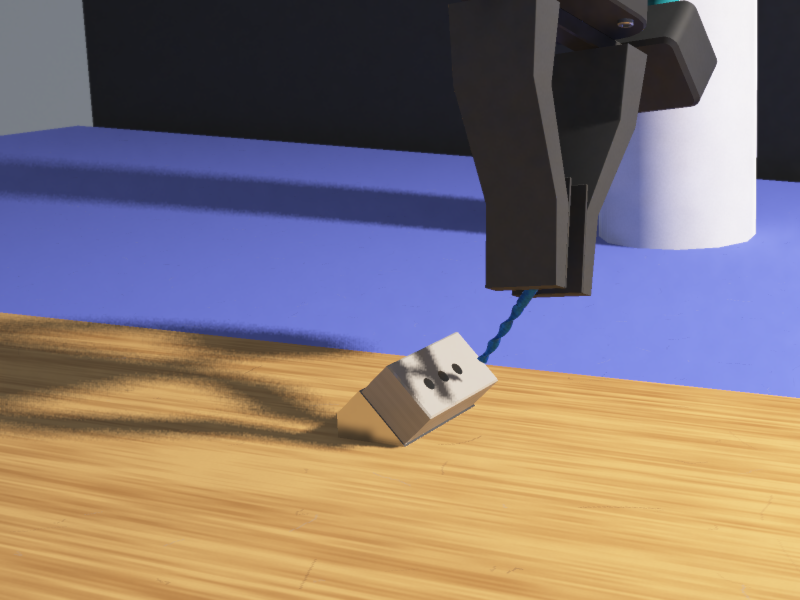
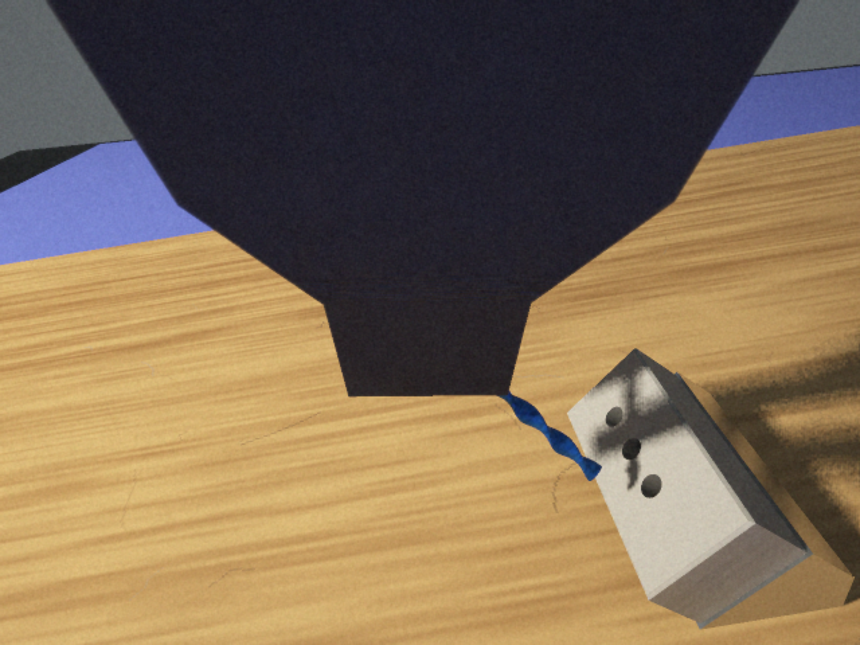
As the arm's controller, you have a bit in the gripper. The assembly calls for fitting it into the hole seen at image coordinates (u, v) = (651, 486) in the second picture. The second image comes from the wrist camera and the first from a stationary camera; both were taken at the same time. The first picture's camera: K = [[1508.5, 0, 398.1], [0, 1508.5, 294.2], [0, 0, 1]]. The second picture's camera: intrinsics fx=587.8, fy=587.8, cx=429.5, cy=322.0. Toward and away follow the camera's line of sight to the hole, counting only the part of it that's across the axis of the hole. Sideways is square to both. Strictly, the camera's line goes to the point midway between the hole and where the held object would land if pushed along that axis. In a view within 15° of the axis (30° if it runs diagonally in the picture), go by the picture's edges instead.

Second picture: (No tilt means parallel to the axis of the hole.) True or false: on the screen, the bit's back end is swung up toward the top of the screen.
True
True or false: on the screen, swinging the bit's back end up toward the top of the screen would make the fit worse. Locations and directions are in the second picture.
True
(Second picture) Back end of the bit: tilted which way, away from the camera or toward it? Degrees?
Away from the camera, 8°
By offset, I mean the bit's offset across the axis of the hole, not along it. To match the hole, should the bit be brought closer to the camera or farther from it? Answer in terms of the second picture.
Closer
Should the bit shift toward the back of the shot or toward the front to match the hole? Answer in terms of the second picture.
Toward the front
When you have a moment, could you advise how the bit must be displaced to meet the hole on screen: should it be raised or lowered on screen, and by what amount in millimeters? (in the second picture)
Raised, 3 mm
